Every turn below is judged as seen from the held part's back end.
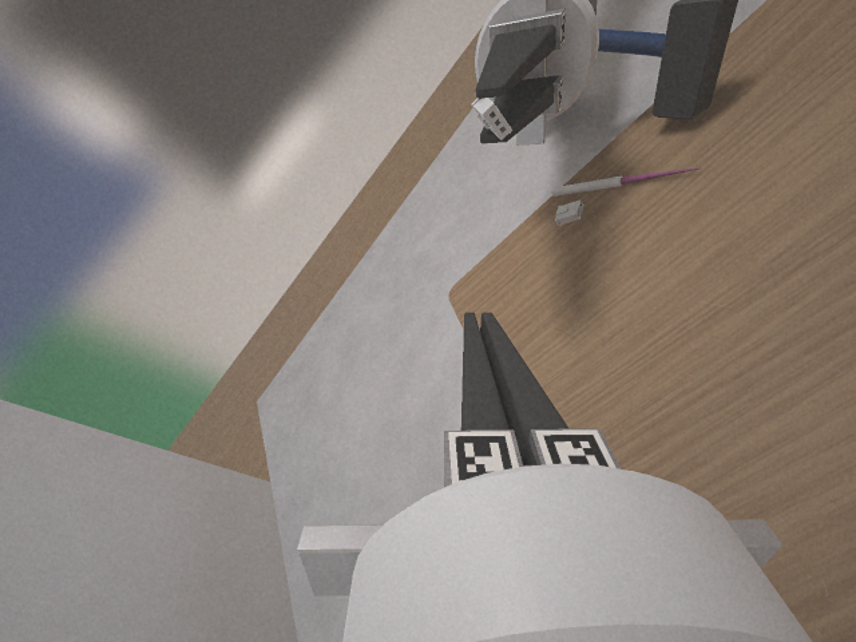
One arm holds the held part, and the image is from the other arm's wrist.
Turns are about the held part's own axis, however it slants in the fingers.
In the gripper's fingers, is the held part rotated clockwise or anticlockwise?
clockwise

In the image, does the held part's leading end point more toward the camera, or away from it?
toward

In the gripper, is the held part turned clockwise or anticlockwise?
clockwise
